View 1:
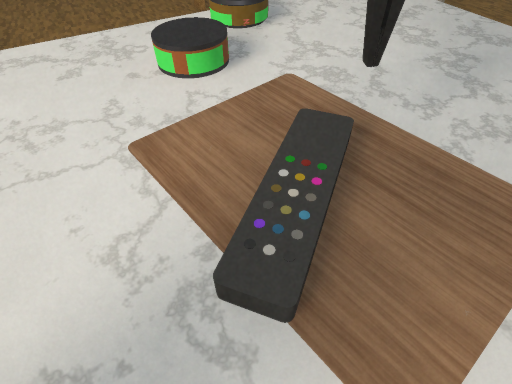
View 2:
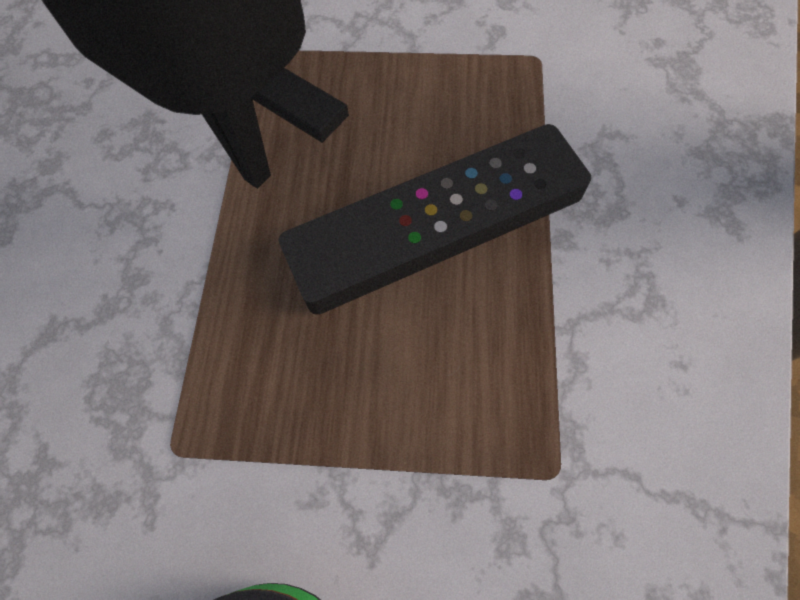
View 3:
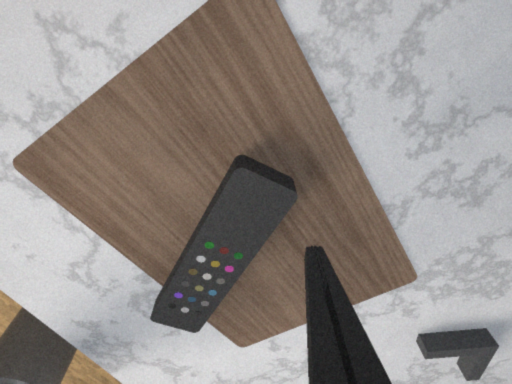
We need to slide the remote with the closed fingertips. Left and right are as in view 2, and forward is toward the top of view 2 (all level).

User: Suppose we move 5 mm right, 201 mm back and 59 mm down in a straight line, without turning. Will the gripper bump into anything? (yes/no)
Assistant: yes
